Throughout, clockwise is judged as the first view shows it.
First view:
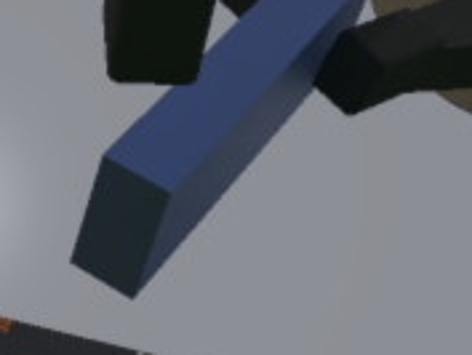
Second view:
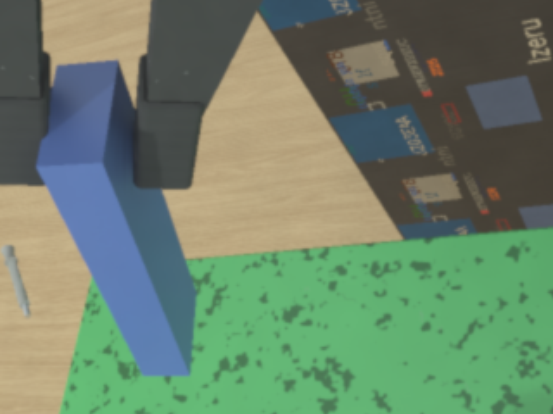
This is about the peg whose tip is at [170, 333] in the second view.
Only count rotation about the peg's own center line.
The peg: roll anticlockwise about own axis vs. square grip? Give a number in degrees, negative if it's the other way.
6
